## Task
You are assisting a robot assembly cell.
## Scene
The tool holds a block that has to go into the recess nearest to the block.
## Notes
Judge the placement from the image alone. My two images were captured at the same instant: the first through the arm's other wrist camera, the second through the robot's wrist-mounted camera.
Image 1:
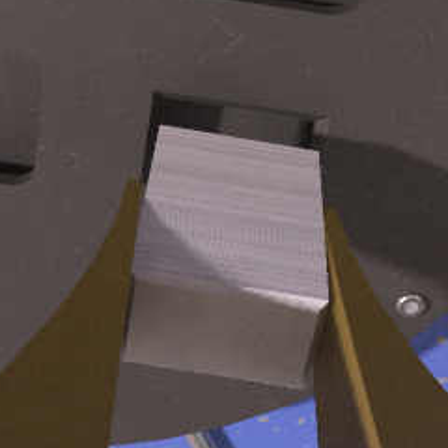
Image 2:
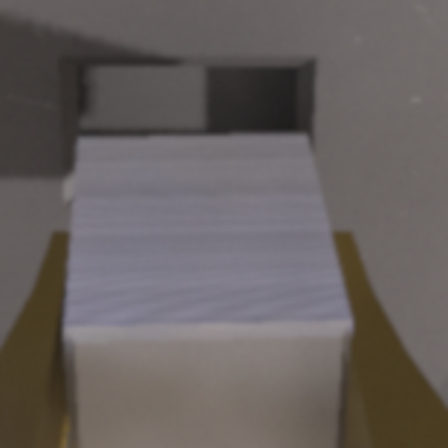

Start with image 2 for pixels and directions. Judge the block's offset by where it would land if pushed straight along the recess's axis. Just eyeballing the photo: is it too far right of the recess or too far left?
It's too far right.

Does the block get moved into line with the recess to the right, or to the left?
left

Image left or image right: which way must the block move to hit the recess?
Image left

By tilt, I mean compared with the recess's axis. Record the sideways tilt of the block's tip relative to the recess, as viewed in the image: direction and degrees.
Left, 2°

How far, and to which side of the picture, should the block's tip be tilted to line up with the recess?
2° to the right

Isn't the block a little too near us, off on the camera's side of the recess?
No

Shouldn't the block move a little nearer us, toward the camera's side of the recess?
Yes
